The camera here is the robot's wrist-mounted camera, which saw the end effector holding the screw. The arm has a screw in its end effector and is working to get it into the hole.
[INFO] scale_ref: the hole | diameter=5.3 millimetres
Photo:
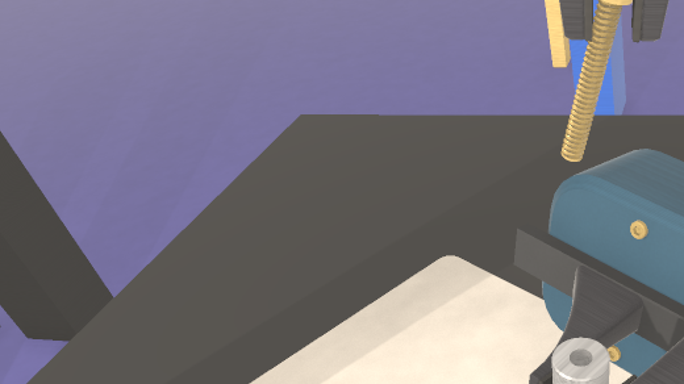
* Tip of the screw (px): (571, 155)
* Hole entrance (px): (580, 357)
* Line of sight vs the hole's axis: 41.4°
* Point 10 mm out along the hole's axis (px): (581, 327)
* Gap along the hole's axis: 52 mm
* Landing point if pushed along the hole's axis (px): (573, 354)
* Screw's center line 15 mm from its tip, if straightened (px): (570, 74)
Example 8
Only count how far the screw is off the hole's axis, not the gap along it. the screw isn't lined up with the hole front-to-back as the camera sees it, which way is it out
back, away from the camera
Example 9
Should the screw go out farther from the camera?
No
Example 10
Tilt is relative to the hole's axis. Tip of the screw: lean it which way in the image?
Right
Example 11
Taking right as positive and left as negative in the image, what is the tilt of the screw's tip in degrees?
-12.9°
